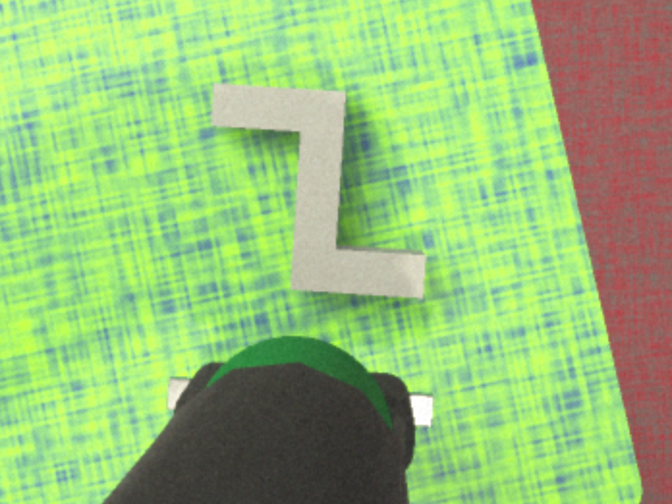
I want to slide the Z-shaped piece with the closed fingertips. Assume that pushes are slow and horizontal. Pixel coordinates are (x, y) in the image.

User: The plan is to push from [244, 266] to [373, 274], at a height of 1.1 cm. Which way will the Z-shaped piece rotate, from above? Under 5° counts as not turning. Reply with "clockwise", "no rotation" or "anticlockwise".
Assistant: anticlockwise
